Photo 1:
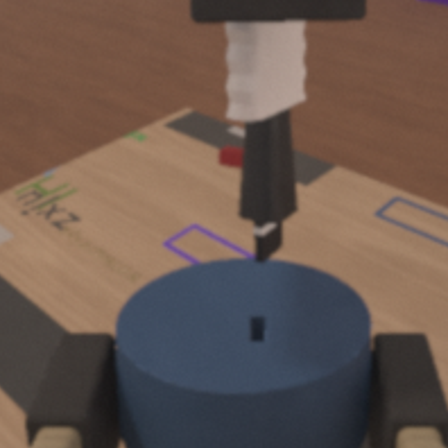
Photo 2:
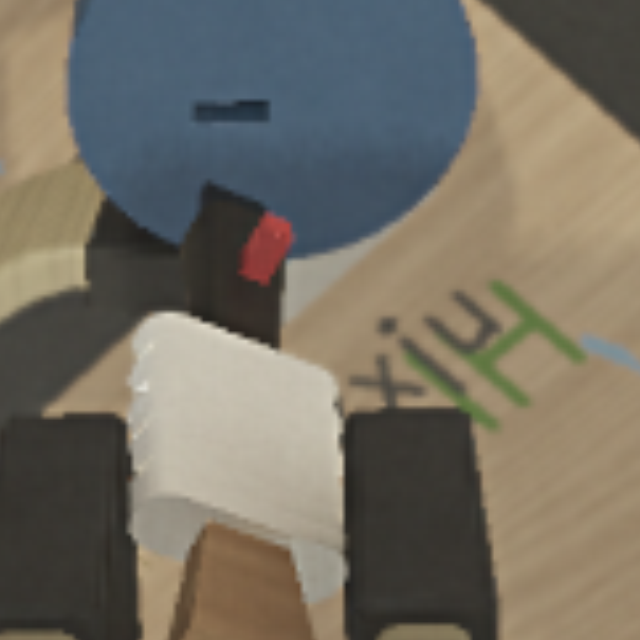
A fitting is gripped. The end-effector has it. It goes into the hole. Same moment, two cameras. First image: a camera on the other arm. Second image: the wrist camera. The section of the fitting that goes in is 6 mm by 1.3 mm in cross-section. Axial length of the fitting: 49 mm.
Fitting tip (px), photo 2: [233, 198]
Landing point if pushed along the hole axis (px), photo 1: [268, 327]
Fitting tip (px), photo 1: [268, 254]
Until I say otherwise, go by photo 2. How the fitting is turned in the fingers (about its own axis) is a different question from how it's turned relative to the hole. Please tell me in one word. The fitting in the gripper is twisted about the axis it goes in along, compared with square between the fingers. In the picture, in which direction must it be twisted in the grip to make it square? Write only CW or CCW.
CCW
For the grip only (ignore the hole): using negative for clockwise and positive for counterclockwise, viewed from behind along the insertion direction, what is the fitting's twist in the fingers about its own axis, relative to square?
-29°
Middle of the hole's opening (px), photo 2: [230, 113]
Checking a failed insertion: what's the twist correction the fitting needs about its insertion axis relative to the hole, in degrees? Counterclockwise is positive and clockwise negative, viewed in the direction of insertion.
28°
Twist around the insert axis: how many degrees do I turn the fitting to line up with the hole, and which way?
28°, counterclockwise
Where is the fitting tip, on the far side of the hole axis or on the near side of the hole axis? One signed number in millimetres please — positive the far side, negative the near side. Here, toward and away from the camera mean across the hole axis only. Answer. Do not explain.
+1.6
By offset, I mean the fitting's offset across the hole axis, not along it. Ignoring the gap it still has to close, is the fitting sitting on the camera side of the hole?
No
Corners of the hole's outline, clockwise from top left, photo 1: [251, 315], [265, 315], [265, 340], [249, 340]
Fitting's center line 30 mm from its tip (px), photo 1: [267, 48]
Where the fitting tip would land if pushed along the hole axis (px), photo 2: [229, 128]
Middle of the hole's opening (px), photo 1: [257, 327]
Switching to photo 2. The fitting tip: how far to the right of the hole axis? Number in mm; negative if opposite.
-0.1
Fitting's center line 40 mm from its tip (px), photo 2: [240, 557]
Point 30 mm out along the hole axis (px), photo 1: [257, 129]
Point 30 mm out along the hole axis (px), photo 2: [241, 321]
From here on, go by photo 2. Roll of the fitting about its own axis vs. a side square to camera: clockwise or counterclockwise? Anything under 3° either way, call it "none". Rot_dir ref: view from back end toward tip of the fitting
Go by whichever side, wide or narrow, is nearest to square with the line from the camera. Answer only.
Clockwise
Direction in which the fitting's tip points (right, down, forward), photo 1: [0.00, 0.98, 0.19]
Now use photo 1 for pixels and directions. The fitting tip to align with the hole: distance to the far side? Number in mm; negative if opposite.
+0.1
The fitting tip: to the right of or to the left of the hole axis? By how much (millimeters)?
Right, 1.6 mm
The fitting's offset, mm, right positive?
1.6 mm
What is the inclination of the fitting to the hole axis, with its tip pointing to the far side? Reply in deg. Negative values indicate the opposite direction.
+1
